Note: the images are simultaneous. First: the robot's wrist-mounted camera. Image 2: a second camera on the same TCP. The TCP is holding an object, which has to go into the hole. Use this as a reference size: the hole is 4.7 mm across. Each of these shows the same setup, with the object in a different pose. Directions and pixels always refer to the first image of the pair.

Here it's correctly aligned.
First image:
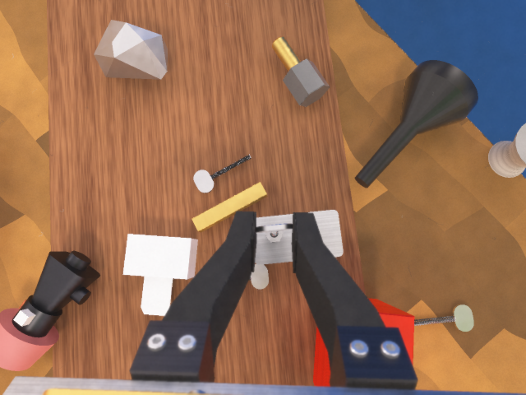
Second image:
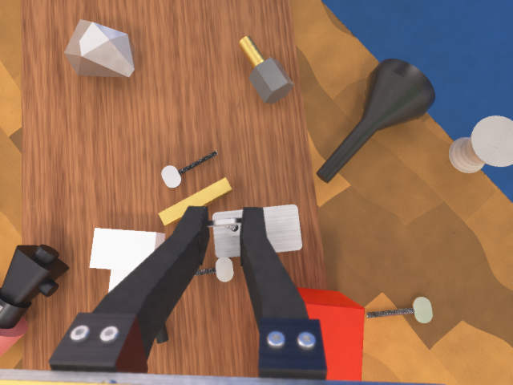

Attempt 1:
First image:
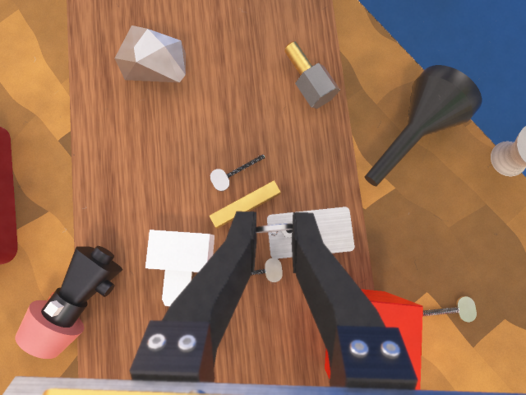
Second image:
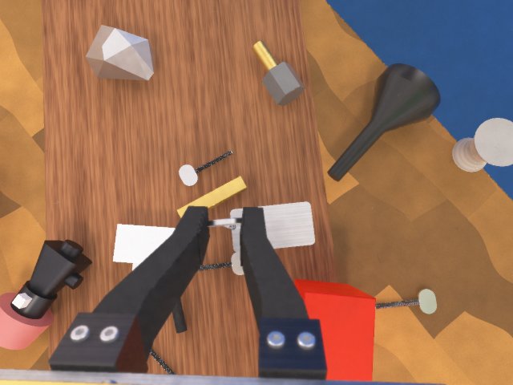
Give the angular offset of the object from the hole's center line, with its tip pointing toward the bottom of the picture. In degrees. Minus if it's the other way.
1
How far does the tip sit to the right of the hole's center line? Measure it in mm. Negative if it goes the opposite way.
-9.6
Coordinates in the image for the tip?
[274, 232]

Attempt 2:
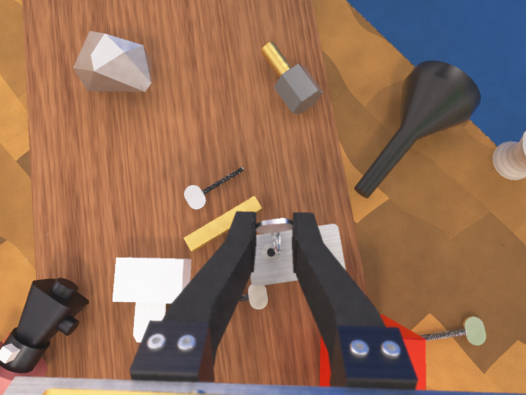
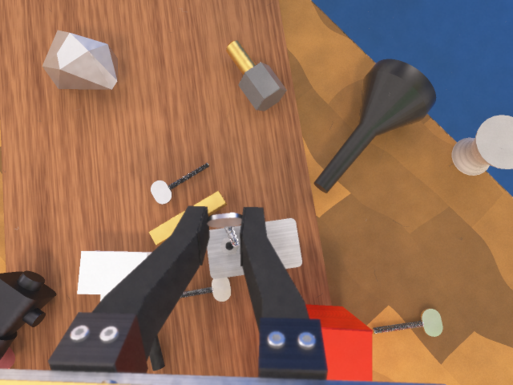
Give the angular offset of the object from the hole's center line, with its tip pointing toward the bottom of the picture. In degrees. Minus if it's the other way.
16
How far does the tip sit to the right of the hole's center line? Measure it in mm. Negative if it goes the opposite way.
3.3
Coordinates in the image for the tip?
[277, 249]
